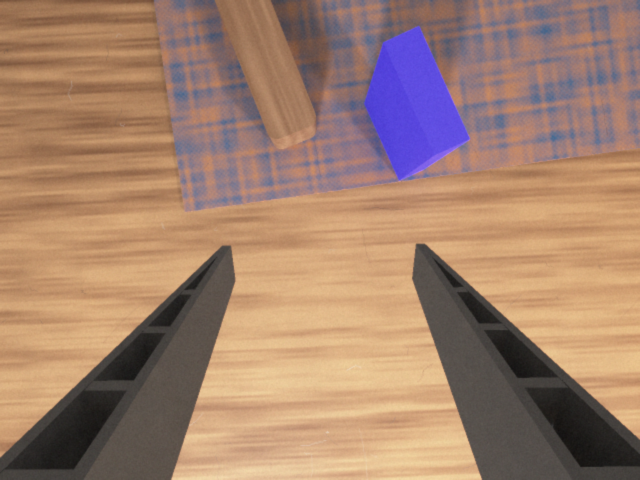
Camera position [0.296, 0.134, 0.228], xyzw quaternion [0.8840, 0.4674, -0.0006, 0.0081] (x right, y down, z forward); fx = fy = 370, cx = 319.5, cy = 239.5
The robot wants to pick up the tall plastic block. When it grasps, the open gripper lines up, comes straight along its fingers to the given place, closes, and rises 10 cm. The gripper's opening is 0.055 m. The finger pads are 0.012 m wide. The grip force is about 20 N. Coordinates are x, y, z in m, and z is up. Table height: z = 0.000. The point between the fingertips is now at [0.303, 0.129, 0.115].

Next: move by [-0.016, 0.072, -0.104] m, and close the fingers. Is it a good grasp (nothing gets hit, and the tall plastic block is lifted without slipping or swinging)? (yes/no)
yes
